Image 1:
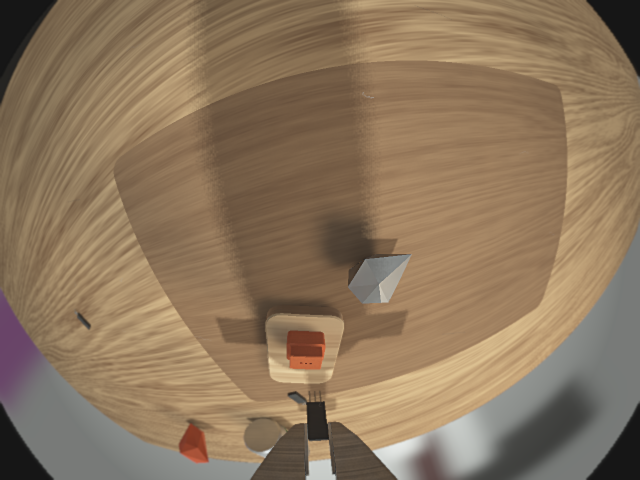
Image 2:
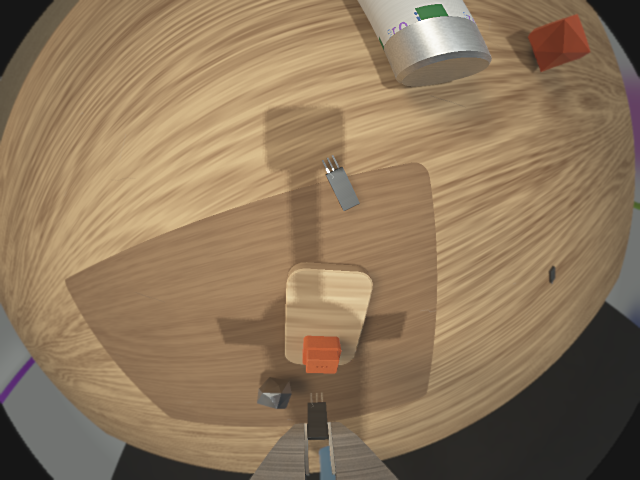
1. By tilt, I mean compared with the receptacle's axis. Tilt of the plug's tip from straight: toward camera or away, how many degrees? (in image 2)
Away, 3°
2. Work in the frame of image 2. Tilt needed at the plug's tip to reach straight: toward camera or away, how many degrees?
Toward, 3°
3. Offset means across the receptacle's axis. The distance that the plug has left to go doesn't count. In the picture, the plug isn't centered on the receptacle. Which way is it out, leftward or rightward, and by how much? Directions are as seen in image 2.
Leftward, 3.8 mm
